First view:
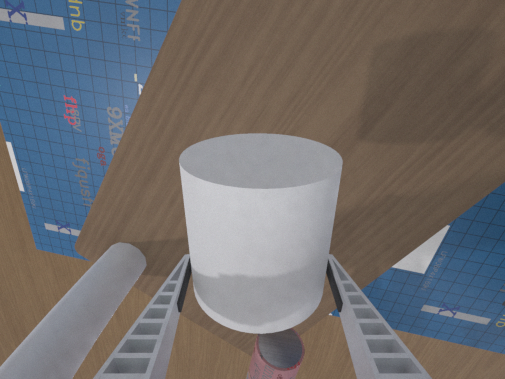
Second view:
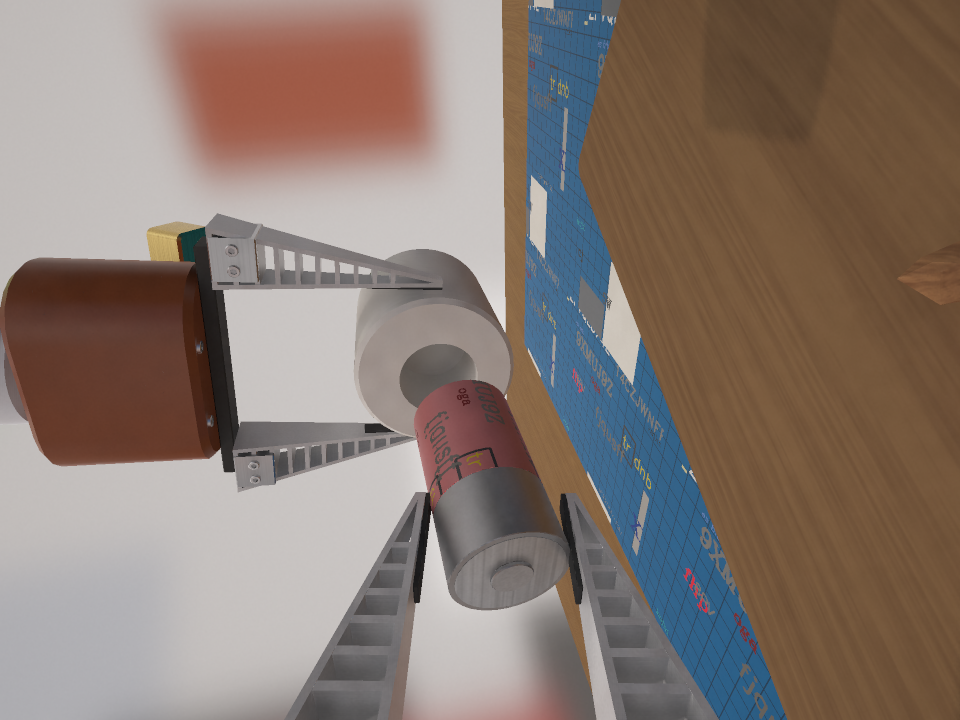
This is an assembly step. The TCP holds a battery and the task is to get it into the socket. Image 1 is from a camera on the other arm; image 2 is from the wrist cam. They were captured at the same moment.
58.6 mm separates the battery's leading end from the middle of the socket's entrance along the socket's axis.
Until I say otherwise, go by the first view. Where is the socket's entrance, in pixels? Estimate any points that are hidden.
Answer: (254, 277)
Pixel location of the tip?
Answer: (280, 344)
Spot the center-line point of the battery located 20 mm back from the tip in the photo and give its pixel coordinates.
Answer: (274, 361)
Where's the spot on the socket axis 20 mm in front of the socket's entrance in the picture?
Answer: (254, 302)
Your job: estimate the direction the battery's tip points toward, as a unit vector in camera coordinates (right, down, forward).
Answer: [0.14, -0.85, -0.50]
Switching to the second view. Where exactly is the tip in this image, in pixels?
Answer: (461, 417)
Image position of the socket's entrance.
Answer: (439, 379)
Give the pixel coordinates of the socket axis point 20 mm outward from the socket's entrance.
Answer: (444, 402)
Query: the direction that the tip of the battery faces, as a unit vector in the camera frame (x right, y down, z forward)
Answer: [-0.24, -0.58, 0.78]
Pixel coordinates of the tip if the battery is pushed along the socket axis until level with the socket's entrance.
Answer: (441, 343)
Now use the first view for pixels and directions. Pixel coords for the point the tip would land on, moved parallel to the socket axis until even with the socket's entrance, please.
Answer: (285, 278)
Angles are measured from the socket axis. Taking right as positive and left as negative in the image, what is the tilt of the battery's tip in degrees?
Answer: 8°
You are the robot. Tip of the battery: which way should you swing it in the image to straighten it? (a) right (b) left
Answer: b
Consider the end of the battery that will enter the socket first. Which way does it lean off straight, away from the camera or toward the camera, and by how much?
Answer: Toward the camera, 4°
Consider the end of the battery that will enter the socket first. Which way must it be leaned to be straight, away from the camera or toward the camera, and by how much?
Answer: Away from the camera, 4°
